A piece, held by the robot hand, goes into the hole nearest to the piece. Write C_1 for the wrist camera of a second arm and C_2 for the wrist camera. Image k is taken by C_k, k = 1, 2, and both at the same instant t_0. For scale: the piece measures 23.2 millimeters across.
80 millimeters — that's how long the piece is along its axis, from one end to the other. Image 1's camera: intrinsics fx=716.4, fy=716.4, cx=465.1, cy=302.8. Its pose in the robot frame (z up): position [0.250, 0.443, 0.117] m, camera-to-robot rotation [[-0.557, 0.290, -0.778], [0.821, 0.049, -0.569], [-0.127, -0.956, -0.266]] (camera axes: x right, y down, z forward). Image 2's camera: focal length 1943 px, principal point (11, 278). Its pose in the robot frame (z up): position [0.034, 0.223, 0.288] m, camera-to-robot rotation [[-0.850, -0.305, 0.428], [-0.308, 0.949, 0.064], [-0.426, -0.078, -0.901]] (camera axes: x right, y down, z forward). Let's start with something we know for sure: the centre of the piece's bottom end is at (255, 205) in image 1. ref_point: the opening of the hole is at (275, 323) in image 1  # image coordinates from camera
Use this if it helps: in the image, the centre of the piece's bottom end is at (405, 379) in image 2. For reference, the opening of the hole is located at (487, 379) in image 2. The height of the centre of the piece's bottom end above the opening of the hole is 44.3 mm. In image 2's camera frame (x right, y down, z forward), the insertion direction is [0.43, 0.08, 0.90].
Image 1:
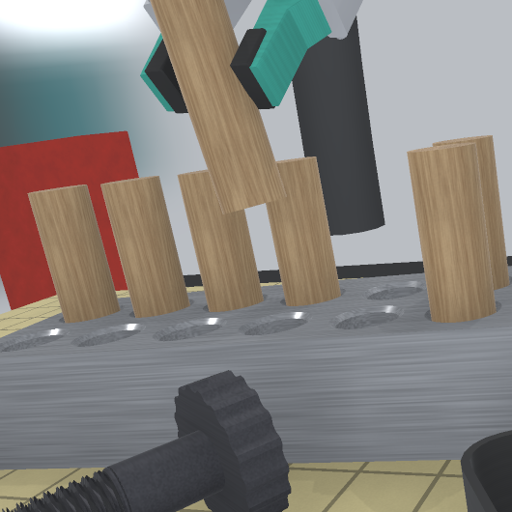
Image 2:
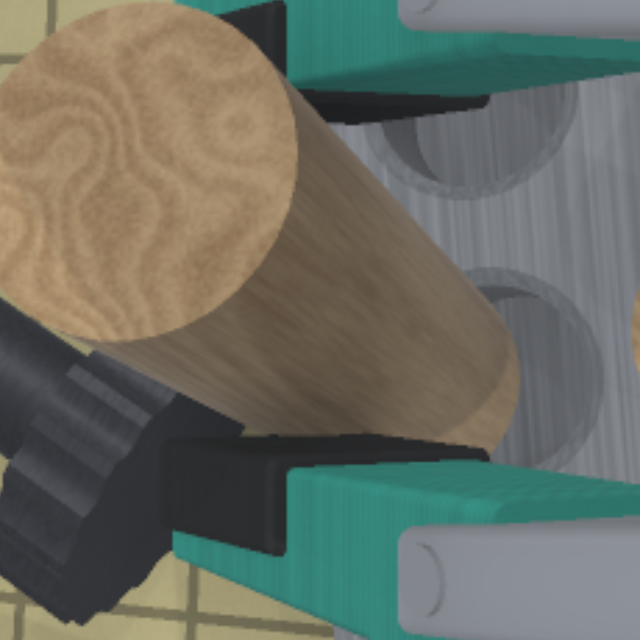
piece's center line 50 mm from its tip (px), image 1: (208, 64)

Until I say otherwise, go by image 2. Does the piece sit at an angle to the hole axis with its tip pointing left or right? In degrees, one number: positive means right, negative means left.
-1

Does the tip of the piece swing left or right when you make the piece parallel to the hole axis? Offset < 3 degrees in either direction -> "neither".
neither
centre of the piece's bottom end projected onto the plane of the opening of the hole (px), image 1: (279, 322)
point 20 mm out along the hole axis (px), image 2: (451, 374)

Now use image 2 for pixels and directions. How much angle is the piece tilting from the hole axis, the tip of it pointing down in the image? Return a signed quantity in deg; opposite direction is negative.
8

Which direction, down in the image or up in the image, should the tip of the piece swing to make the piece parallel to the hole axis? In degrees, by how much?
up, 8 degrees
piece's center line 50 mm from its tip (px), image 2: (261, 270)

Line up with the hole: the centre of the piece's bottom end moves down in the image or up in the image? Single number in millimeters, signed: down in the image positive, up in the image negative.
-1.4
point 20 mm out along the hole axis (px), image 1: (264, 271)
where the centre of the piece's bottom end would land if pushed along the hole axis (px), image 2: (492, 390)

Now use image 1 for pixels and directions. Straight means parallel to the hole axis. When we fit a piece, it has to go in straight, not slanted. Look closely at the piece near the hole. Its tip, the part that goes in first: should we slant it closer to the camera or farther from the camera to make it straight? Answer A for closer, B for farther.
B
